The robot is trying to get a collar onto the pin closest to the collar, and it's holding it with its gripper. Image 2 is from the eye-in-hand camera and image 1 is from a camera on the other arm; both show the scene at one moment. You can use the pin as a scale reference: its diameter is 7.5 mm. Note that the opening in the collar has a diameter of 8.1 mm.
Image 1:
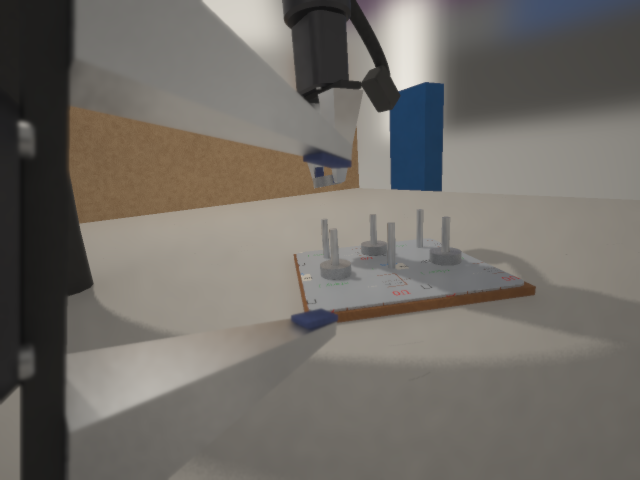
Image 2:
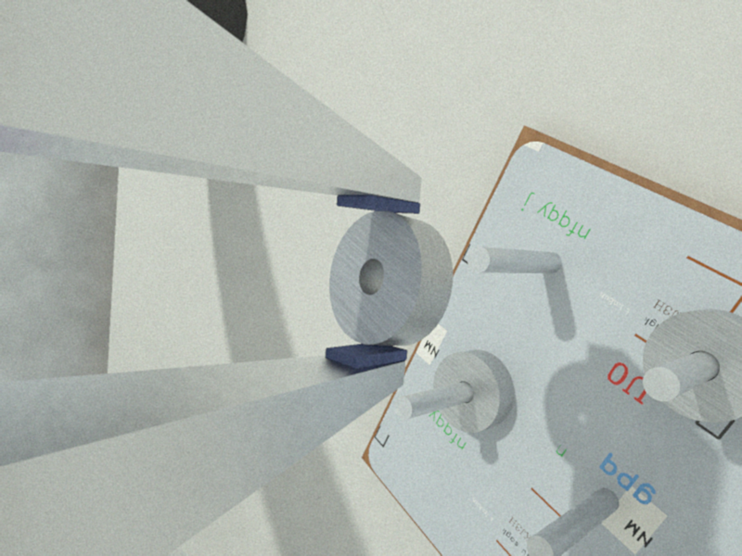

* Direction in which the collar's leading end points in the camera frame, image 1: [0.18, 0.97, 0.17]
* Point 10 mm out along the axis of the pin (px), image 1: [323, 210]
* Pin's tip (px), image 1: [323, 219]

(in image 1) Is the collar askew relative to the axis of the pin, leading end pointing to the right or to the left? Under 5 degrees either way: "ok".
Right
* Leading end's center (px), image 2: [403, 282]
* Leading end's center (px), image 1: [327, 185]

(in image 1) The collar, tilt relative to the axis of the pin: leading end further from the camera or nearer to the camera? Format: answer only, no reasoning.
Nearer
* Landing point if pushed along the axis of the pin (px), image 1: [330, 219]
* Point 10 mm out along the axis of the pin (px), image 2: [457, 258]
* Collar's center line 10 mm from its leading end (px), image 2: [371, 276]
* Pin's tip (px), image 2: [478, 259]

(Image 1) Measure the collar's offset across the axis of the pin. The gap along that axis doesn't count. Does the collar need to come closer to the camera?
No.
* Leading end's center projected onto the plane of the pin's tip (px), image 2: [489, 281]
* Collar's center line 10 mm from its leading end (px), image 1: [326, 176]

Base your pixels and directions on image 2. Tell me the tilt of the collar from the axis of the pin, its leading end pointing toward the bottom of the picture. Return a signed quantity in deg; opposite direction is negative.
7

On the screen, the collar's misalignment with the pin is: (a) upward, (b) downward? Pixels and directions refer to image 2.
(b) downward

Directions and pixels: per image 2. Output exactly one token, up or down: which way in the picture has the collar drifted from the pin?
down
